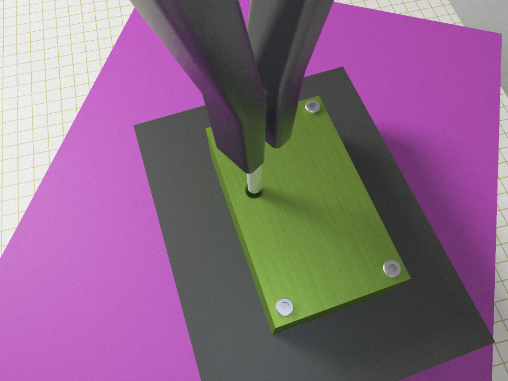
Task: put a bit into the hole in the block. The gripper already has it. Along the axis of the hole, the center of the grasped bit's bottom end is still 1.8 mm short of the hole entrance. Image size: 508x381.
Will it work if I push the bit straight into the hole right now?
Yes. It's lined up and straight, so guide it straight in.
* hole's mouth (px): (254, 190)
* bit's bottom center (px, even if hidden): (254, 187)
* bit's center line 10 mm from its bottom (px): (254, 177)
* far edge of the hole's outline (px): (254, 183)
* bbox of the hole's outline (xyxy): [246, 183, 262, 197]
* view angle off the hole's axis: 24 deg
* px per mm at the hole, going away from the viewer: 2.3
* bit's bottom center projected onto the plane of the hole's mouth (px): (254, 189)
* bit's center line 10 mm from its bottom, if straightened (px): (254, 176)
